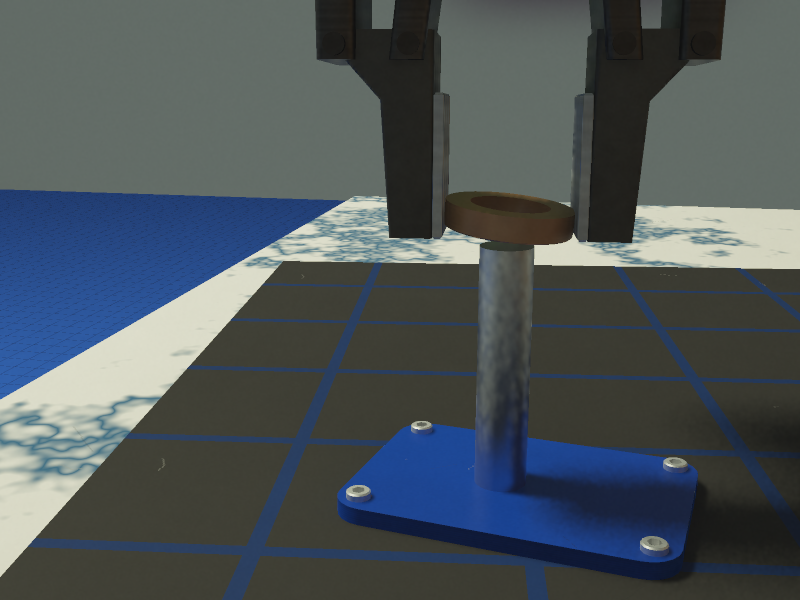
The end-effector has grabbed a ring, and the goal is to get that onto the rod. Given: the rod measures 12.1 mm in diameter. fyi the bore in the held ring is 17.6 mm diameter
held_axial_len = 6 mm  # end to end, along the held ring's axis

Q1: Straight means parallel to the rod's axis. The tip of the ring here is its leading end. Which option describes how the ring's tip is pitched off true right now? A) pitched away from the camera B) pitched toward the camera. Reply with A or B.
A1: A
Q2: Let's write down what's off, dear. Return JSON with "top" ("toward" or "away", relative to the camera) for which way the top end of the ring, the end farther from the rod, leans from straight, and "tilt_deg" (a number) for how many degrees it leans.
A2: {"top": "toward", "tilt_deg": 1.5}
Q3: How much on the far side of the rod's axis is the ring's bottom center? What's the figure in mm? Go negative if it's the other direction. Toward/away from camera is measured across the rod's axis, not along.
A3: 0.8
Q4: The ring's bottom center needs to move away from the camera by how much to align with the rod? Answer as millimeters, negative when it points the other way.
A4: -0.8
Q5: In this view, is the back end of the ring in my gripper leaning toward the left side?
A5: No
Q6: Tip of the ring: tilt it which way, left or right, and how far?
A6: 5.5° to the right
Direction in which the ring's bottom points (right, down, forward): [-0.09, 0.95, 0.29]
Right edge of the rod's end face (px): [534, 246]
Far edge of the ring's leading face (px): [507, 216]
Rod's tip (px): [507, 245]
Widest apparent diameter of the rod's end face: 55 px
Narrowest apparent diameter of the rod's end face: 11 px
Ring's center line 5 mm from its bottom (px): [510, 206]
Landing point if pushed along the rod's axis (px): [506, 245]
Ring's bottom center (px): [507, 229]
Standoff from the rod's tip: 3.5 mm
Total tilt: 5.7 degrees
